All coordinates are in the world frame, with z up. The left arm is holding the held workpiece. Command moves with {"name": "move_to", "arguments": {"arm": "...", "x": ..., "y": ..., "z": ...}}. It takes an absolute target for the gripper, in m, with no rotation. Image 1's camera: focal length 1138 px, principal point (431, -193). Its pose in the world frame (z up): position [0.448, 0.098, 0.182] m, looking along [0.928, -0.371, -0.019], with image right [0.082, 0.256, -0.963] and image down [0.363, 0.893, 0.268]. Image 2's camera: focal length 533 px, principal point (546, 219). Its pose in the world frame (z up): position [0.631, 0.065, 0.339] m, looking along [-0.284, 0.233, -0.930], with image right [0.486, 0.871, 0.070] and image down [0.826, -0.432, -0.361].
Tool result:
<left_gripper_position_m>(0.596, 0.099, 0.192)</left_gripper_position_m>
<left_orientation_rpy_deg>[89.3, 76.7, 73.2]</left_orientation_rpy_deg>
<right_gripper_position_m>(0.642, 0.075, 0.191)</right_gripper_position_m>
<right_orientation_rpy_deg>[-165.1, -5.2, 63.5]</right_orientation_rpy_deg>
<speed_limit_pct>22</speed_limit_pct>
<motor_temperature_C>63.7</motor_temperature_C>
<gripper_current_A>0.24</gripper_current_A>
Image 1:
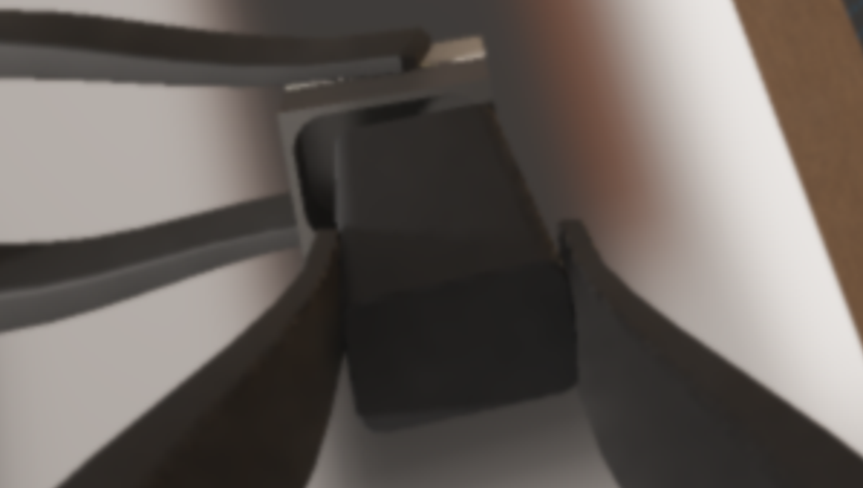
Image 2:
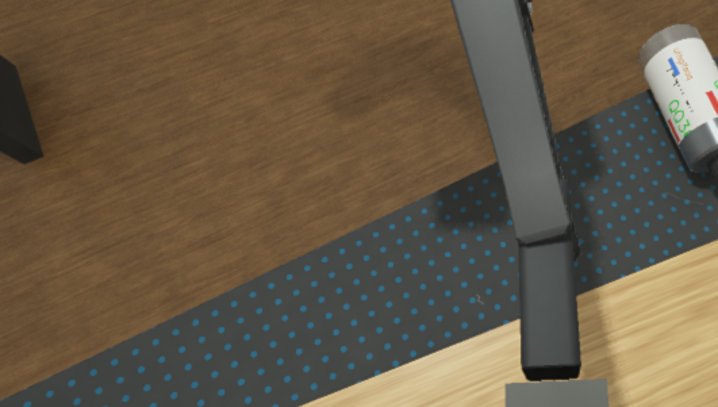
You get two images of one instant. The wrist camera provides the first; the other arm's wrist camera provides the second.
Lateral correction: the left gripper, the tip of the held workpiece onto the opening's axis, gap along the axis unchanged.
{"name": "move_to", "arguments": {"arm": "left", "x": 0.596, "y": 0.100, "z": 0.196}}
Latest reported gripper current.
0.24 A
